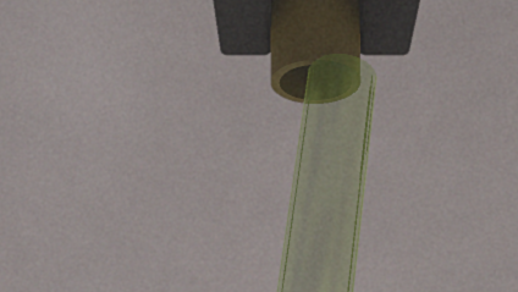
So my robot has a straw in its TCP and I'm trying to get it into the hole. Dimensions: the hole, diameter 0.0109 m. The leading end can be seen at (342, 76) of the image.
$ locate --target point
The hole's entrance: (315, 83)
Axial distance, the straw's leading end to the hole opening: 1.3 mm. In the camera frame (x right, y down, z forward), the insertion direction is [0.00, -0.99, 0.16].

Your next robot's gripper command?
Tilt the straw's back end 6.7° right and 9.3° farther from the camera, pivoting on its leading end. Move the straw 4.0 mm left and 4.2 mm farther from the camera. Then guide it straight in.
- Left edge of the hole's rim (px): (279, 84)
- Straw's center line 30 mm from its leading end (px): (318, 266)
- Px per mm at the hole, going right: 6.6
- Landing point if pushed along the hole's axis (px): (342, 68)
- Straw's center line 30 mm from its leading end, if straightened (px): (344, 279)
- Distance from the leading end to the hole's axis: 5.7 mm
